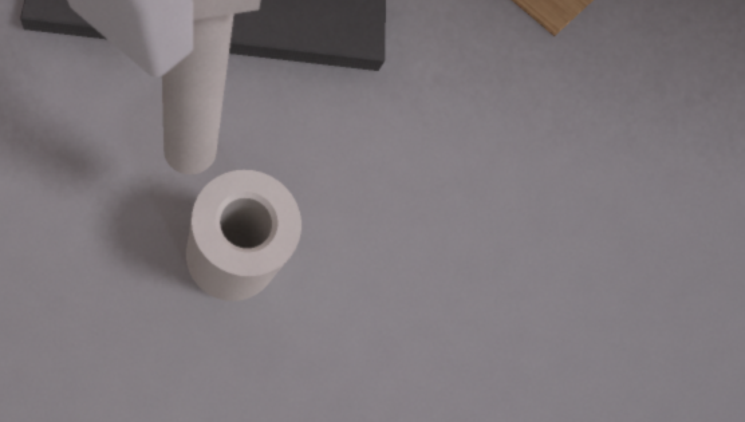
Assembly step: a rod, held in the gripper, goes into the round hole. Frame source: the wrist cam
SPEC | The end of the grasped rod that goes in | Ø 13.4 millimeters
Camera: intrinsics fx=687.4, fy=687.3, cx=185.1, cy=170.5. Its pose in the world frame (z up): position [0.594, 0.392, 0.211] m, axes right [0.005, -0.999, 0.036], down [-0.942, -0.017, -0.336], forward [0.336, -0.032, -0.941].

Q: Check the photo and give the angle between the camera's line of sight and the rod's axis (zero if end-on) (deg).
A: 27

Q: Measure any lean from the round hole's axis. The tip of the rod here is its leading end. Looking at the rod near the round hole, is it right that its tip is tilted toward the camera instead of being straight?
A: Yes

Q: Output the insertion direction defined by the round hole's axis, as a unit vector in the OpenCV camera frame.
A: [-0.04, 0.34, 0.94]

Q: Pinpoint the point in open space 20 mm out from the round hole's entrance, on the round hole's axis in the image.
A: (256, 198)

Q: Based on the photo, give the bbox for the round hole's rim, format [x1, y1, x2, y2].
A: [220, 196, 272, 247]

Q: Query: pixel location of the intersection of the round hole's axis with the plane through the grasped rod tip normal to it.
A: (250, 213)

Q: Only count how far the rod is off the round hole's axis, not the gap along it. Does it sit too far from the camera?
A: Yes.

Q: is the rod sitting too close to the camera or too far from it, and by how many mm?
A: too far from the camera, 11.8 mm

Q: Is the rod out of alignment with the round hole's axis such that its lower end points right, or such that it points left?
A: Right

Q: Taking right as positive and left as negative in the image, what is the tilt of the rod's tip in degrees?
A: 2°

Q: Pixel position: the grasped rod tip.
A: (189, 152)

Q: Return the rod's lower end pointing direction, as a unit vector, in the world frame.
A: [-0.10, -0.02, -1.00]

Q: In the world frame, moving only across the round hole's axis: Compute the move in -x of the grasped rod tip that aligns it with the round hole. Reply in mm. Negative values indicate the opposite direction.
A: 16.0

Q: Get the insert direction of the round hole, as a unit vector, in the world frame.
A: [0.00, 0.00, -1.00]

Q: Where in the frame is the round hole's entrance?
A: (246, 221)

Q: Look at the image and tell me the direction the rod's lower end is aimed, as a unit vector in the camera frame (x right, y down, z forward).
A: [-0.02, 0.43, 0.90]

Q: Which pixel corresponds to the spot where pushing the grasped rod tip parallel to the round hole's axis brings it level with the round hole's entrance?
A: (188, 162)

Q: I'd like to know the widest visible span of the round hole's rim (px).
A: 53

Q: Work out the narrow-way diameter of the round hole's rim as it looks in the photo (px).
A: 50

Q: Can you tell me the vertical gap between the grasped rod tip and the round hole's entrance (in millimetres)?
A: 7.7

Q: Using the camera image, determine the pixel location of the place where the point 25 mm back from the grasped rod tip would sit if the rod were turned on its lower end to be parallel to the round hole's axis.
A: (194, 111)
